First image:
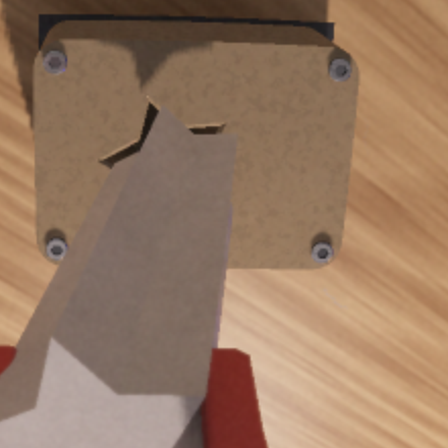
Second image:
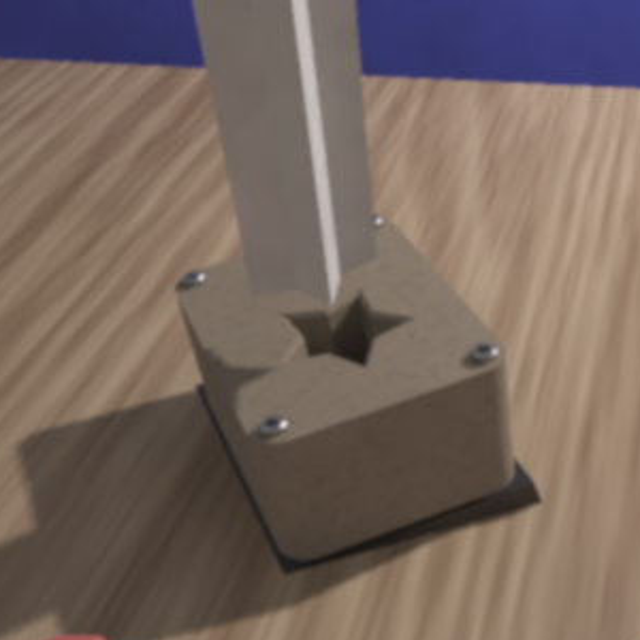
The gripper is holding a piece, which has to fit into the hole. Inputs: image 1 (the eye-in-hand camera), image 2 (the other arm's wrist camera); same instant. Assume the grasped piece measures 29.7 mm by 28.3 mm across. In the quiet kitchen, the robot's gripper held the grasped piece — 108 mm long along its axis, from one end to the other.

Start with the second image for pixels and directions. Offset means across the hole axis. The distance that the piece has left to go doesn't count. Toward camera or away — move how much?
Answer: 1.1 mm toward the camera.
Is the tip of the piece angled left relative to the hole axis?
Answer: yes
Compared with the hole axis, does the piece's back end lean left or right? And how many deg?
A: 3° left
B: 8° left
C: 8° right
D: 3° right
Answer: D
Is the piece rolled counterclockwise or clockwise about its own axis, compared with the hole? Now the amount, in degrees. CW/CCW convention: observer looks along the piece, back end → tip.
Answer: 0°
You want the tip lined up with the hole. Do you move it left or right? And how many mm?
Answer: 4.4 mm right
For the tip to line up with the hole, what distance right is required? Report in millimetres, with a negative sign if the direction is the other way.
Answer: 4.4
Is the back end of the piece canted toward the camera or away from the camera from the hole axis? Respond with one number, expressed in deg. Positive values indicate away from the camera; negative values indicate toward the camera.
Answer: -9
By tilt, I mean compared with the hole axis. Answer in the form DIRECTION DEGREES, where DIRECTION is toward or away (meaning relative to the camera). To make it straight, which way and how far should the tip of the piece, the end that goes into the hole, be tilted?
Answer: toward 9
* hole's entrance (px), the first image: (167, 161)
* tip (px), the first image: (181, 167)
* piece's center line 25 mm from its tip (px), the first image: (169, 205)
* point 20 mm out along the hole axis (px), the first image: (172, 187)
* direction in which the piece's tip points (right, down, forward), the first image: [0.17, -0.40, 0.90]
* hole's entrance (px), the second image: (340, 329)
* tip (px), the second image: (307, 265)
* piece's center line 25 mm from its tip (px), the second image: (293, 169)
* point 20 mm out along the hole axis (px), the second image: (325, 253)
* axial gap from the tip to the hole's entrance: 17.5 mm
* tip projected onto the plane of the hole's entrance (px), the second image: (321, 330)
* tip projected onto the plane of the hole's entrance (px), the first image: (176, 146)
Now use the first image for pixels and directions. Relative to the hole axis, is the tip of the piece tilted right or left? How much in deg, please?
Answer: 9° right
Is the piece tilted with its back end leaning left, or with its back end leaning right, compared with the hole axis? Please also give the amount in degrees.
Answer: 9° left
